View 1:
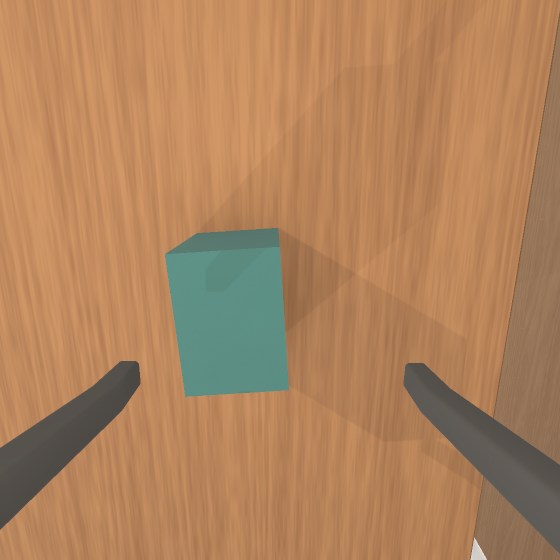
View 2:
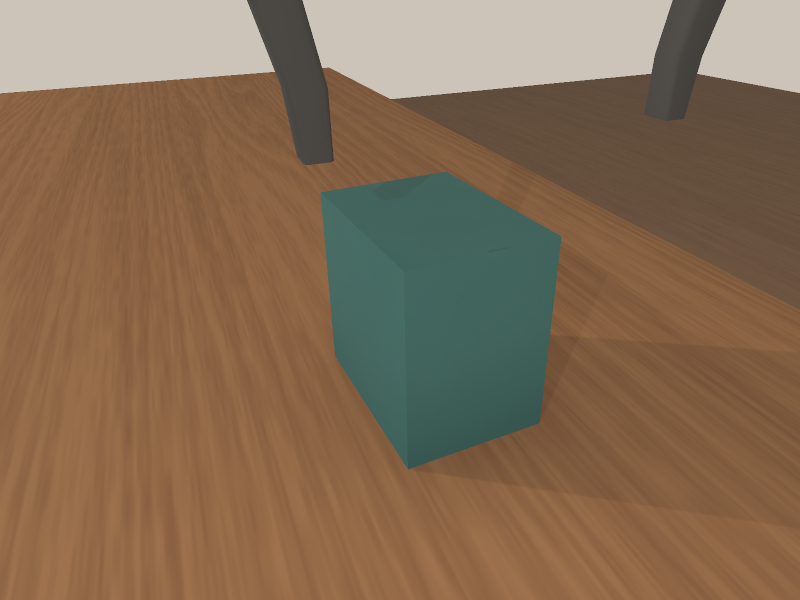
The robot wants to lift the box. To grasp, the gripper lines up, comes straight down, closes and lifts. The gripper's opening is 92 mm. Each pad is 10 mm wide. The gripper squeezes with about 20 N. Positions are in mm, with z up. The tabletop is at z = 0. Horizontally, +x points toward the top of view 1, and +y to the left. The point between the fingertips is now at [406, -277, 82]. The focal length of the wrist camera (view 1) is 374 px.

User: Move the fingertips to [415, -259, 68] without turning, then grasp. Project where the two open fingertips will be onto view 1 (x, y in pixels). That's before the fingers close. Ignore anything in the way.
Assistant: [102, 336] and [346, 338]

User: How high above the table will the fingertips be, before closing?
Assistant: 68 mm

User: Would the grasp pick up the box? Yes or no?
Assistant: No

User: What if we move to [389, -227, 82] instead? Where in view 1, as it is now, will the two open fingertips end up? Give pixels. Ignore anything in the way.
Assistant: [5, 418] and [263, 419]

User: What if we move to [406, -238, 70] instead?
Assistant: [46, 358] and [291, 360]

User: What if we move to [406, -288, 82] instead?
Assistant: [173, 373] and [436, 375]
